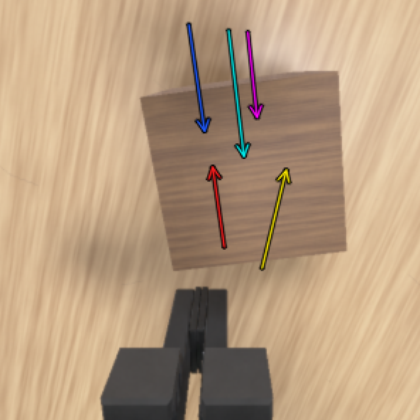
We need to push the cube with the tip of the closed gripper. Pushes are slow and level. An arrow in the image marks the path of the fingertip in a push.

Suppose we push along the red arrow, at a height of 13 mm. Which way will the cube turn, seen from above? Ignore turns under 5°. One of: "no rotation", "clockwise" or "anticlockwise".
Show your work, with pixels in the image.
The push goes from (224, 247) to (212, 167).
In the image, it goes mostly up.
The center of mass is at (244, 156). Projected to the push's height, it's at (242, 147).
The push's line passes left of the center of mass.
Pushing up, left of the center of mass, turns it clockwise.
Answer: clockwise
